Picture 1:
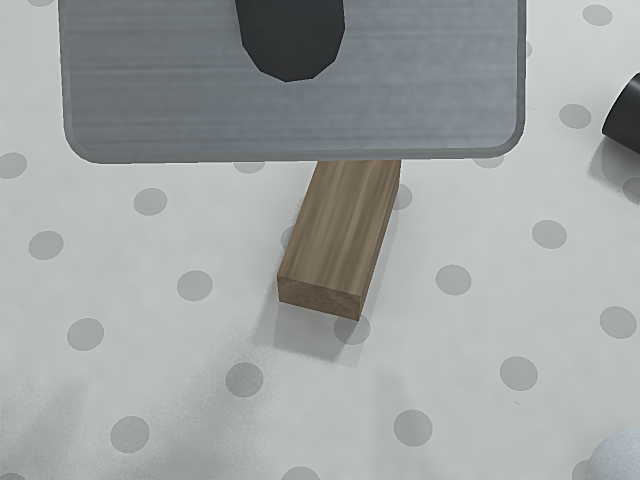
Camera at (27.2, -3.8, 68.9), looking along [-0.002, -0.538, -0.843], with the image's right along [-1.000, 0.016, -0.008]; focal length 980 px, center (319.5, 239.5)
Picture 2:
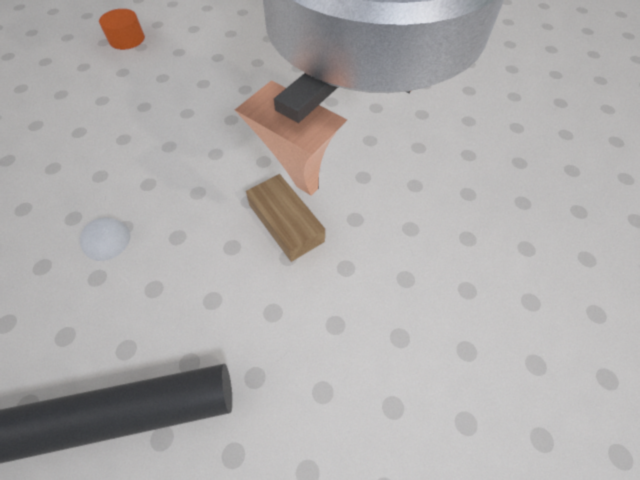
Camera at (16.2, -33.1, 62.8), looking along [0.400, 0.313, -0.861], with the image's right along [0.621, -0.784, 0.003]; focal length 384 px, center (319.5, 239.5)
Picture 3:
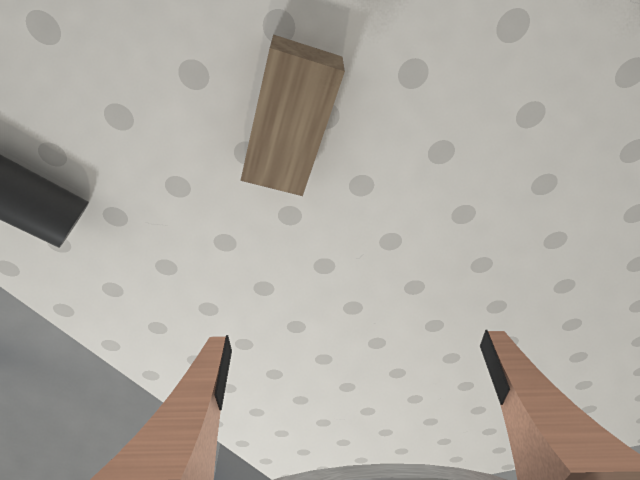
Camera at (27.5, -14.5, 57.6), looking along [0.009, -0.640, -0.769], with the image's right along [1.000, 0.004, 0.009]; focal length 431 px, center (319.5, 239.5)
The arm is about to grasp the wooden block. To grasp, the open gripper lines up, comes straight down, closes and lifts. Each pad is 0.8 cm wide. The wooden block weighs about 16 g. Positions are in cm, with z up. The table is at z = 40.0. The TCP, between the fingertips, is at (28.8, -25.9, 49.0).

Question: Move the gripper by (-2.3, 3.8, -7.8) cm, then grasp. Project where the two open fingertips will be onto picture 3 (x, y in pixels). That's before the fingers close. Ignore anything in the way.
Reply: (190, 127) and (390, 122)

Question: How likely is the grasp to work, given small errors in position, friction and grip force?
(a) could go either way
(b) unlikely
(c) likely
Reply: c

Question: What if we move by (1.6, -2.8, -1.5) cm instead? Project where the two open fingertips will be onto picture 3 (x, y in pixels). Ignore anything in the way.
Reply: (285, 354) and (493, 350)

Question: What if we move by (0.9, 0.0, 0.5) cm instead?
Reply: (255, 355) and (513, 350)

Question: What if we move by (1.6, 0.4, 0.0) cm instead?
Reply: (278, 333) and (535, 328)

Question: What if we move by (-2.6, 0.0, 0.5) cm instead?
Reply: (144, 356) and (403, 351)

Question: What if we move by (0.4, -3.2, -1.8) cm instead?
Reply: (257, 353) and (459, 349)

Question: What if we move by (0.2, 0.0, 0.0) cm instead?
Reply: (238, 342) and (489, 337)

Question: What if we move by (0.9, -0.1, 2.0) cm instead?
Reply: (252, 400) and (533, 395)

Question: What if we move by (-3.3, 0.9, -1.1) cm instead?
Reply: (129, 299) and (377, 294)
